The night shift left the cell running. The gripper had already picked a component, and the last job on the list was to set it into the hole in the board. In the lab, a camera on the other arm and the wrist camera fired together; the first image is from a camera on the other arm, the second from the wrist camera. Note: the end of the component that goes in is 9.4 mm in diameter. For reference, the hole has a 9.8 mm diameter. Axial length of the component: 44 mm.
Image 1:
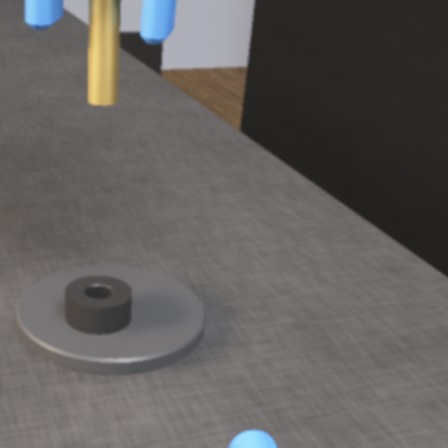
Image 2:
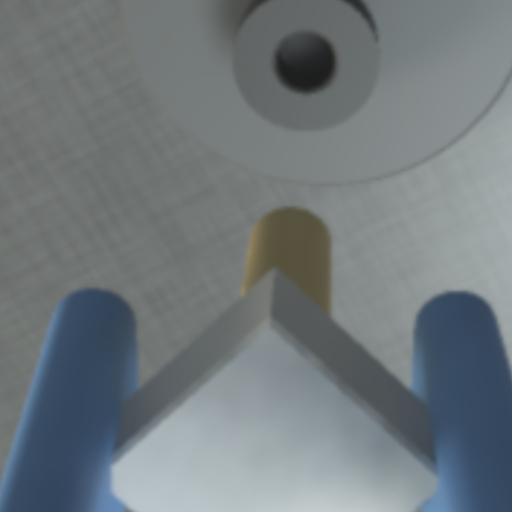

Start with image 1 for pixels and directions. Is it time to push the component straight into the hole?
Yes. It's lined up and straight, so slide it straight in.
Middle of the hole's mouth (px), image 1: [98, 291]
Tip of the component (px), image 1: [102, 101]
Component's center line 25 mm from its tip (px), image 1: [104, 17]
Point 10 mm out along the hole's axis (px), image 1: [99, 266]
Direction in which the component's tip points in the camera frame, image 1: [-0.03, 0.87, 0.49]
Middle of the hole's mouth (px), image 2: [305, 62]
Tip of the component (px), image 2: [290, 244]
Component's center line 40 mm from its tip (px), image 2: [273, 453]
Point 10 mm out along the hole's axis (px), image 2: [304, 81]
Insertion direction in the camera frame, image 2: [0.02, -0.30, 0.95]
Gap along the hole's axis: 68 mm
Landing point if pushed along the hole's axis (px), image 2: [306, 62]
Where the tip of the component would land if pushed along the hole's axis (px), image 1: [98, 291]
